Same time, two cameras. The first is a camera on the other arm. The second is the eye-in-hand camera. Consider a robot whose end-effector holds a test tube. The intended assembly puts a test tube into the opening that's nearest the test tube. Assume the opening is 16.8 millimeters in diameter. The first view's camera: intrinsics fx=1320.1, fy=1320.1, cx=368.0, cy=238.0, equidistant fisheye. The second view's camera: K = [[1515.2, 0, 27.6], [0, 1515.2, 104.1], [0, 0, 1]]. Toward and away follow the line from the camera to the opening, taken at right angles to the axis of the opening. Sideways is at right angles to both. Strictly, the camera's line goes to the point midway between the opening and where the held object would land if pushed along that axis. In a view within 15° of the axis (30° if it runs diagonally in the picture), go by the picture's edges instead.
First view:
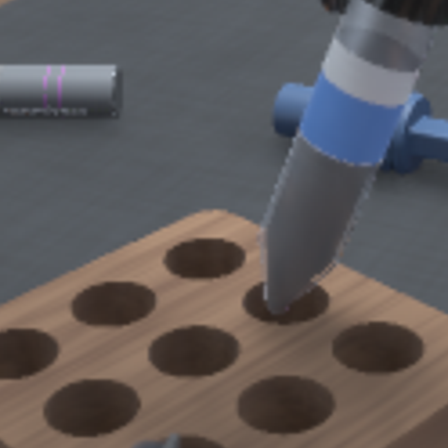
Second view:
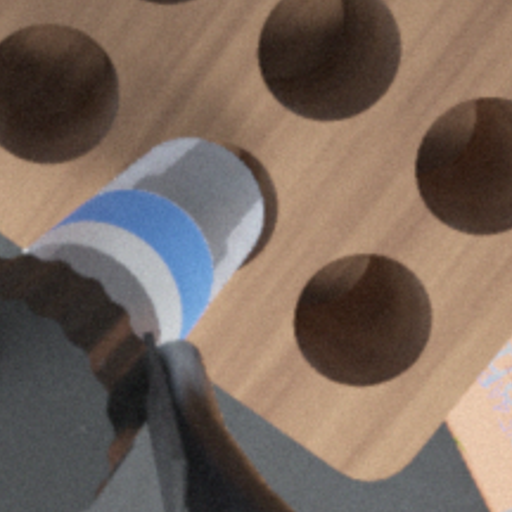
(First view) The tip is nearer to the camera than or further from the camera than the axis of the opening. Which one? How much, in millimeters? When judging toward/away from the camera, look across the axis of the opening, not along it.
4 mm nearer
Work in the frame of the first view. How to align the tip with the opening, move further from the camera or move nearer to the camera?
further
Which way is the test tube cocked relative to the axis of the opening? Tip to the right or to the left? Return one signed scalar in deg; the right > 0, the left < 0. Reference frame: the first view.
-20
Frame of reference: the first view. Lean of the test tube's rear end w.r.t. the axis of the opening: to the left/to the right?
right
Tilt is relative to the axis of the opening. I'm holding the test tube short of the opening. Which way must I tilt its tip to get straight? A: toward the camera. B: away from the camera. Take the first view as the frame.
A
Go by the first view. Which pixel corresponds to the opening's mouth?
[286, 300]
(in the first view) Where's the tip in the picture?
[274, 307]
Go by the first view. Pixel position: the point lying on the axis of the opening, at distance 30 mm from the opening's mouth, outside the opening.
[281, 158]
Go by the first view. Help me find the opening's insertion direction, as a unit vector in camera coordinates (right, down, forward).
[0.00, 0.87, 0.49]
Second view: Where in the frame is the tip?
[221, 177]
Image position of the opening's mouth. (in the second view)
[207, 209]
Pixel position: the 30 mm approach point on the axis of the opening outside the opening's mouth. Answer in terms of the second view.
[242, 282]
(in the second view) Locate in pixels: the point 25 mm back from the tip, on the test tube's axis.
[166, 234]
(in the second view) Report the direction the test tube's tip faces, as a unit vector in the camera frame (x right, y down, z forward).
[0.35, -0.19, 0.92]
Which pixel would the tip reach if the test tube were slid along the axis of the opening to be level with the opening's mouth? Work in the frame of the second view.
[220, 175]
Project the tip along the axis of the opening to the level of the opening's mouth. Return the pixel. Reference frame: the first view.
[275, 311]
